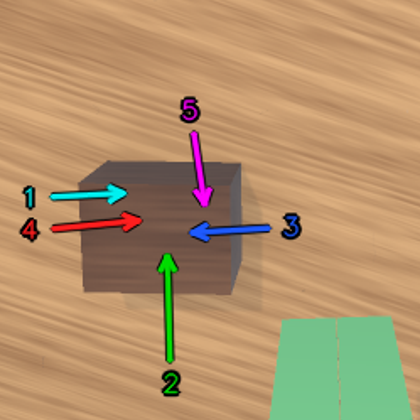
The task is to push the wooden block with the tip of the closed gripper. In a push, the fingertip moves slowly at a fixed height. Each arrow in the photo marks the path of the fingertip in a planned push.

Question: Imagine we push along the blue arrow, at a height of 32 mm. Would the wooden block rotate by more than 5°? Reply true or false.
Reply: false
